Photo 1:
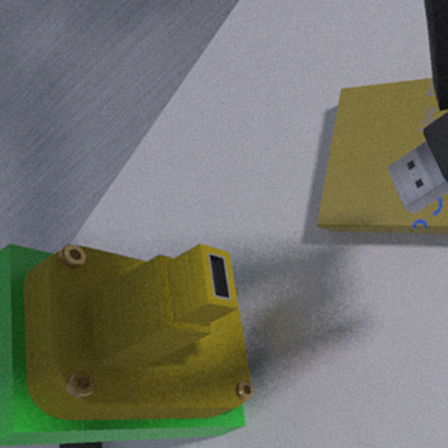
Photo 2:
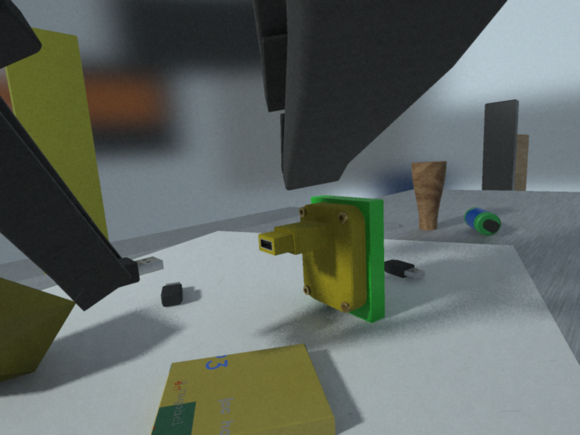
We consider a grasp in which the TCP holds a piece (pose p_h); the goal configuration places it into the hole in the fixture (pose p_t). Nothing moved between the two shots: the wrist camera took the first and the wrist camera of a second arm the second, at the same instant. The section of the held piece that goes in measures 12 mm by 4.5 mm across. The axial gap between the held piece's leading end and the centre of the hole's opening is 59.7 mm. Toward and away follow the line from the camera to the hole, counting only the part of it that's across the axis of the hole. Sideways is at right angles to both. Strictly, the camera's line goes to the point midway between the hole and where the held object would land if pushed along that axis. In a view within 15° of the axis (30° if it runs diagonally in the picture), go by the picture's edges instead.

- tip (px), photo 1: x=400, y=191
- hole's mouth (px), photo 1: x=219, y=276
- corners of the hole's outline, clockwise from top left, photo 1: x=209, y=254, x=223, y=258, x=229, y=298, x=215, y=295
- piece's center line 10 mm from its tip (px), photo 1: x=435, y=167
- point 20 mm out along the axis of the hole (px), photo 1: x=274, y=246
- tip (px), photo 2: x=158, y=262
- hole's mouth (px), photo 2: x=266, y=244
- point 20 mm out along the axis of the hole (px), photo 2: x=235, y=251
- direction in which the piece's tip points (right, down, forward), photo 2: [0.73, -0.16, 0.66]
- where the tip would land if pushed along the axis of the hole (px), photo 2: x=262, y=240
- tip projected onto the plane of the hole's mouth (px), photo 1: x=215, y=288
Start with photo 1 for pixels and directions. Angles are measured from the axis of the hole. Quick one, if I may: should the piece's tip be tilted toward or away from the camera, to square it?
Away
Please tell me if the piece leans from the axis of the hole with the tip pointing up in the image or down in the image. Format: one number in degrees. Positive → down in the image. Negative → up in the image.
6
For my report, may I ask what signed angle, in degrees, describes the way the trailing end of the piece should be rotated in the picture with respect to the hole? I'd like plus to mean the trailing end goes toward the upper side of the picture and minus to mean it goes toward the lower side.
-6°
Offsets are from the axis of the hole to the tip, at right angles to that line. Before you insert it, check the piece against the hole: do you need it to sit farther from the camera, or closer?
Farther
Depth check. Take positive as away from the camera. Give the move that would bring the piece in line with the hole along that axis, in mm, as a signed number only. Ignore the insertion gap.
+4
